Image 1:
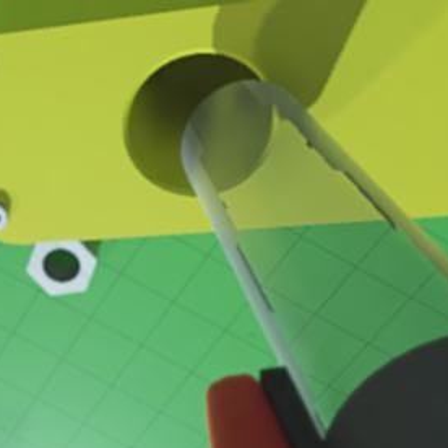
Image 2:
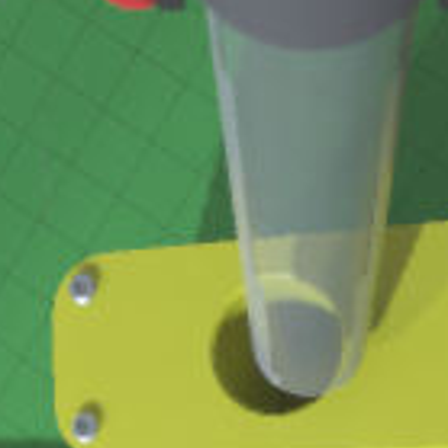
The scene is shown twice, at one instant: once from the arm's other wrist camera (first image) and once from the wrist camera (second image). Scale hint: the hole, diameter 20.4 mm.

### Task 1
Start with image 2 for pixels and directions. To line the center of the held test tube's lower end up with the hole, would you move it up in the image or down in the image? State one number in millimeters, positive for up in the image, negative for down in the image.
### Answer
1.1

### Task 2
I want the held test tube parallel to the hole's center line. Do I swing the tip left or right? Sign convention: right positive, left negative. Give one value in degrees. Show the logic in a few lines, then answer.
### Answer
Tip at (309, 342)
50 mm back along its center line: (311, 158)
If it were straight, that would be at (213, 202)
The difference has a component of 95.7 px right
At about 9.56 px/mm, that's 95.7 / 9.56 = 10.0 mm
Its rear end leans asin(10.0 / 50) = 12° that way, so its tip points left
Answer: 12

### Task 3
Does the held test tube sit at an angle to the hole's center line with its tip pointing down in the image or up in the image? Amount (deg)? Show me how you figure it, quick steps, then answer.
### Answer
Tip at (309, 342)
50 mm back along its center line: (311, 158)
If it were straight, that would be at (213, 202)
The difference has a component of 40.0 px up in the image
At about 10.11 px/mm, that's 40.0 / 10.11 = 4.0 mm
Its rear end leans asin(4.0 / 50) = 5° that way, so its tip points down in the image
Answer: Down, 5°
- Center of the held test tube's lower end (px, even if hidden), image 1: (242, 141)
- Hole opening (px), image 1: (198, 125)
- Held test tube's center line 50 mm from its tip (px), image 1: (340, 282)
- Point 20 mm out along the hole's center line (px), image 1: (191, 183)
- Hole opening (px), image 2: (277, 345)
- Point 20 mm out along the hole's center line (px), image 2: (243, 303)
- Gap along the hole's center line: 4.3 mm
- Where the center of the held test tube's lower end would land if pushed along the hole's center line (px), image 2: (315, 350)
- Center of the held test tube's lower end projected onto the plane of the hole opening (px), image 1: (242, 129)
